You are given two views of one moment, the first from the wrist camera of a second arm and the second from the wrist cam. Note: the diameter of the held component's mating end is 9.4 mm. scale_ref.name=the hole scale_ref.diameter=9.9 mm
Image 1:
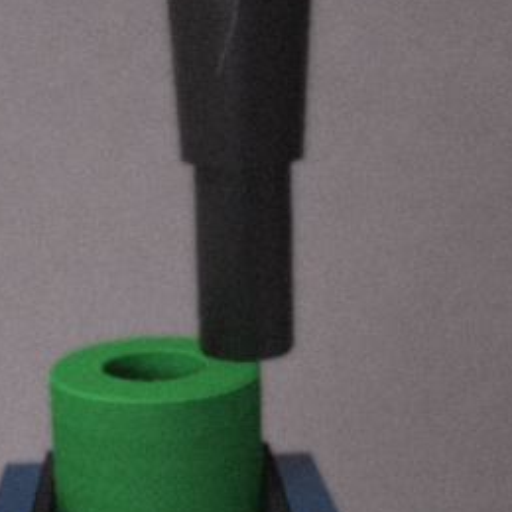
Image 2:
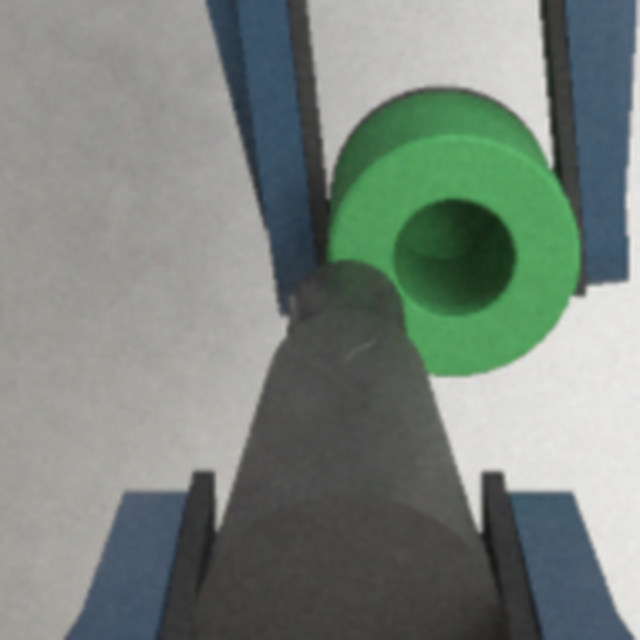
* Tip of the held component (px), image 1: [246, 348]
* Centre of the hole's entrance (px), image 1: [154, 364]
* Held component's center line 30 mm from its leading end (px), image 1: [239, 37]
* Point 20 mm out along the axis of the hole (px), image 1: [146, 155]
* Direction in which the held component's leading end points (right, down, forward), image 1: [0.04, 0.98, 0.21]
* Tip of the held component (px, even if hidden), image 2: [346, 314]
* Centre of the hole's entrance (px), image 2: [454, 259]
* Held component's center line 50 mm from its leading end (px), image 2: [348, 560]
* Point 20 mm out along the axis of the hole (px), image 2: [468, 331]
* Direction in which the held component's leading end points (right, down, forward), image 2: [0.03, -0.21, 0.98]
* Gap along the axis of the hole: 0 mm
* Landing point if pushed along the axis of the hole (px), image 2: [346, 313]
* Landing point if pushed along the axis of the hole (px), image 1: [246, 350]
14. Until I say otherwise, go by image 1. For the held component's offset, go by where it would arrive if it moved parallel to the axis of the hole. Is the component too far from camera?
Yes
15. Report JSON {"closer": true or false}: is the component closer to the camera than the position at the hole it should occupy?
{"closer": false}
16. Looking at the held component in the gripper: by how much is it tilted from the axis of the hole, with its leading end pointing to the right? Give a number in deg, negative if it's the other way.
0
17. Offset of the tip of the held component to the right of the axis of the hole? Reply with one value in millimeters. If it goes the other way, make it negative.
9
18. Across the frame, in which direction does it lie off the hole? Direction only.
right
